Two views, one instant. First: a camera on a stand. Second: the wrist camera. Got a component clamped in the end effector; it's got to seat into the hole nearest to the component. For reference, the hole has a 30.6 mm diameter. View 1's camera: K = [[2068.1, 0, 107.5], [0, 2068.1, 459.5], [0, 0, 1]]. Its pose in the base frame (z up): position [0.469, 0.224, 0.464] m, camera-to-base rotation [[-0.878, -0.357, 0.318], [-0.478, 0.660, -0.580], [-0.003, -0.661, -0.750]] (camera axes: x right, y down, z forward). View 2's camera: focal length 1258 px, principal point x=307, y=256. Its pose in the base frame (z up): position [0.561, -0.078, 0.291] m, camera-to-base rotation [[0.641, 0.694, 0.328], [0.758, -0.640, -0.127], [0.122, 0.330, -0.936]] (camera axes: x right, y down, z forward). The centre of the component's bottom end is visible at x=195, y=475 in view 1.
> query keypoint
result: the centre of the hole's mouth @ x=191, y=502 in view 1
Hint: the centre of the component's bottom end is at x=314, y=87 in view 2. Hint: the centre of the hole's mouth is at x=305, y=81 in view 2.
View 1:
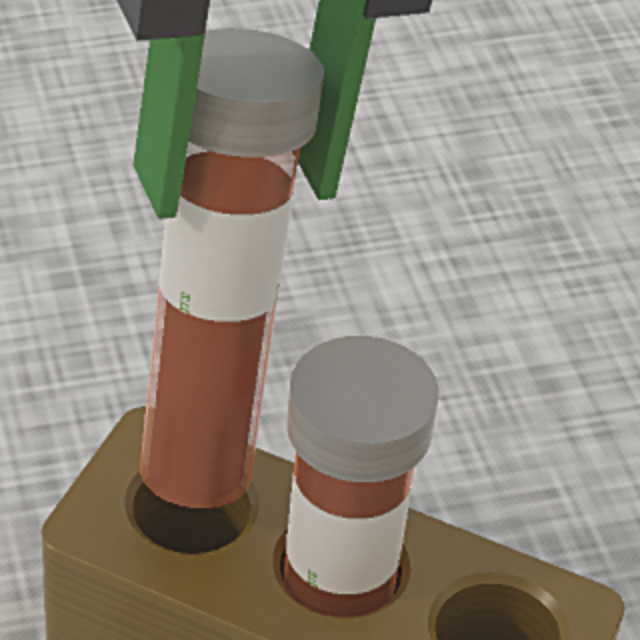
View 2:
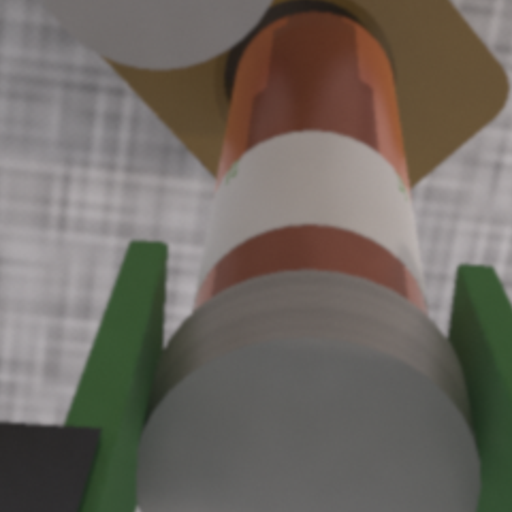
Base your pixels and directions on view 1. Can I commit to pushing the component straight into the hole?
No. Tilt the component's tail end 3.7 degrees to the left and 10.3 degrees toward the viewer, pivoting on its leading end. Move the component 1.3 mm away from the viewer. Then push it straight in.
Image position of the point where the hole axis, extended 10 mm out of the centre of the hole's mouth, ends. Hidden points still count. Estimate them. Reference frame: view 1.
x=192, y=477
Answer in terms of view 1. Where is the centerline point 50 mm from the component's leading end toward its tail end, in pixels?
x=215, y=312
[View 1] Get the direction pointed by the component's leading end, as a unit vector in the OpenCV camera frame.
[-0.07, 0.78, 0.62]
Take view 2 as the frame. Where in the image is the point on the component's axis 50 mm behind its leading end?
x=312, y=204
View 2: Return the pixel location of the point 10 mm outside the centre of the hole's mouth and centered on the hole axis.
x=312, y=92
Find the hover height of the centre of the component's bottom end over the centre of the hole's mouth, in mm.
12.2 mm
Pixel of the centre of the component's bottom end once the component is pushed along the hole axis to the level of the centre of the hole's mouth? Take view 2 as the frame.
x=306, y=73
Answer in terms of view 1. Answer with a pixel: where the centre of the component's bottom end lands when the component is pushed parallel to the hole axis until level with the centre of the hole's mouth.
x=193, y=506
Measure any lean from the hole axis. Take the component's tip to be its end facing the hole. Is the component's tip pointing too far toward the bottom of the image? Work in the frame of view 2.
No
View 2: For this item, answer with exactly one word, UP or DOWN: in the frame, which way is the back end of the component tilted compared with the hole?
DOWN
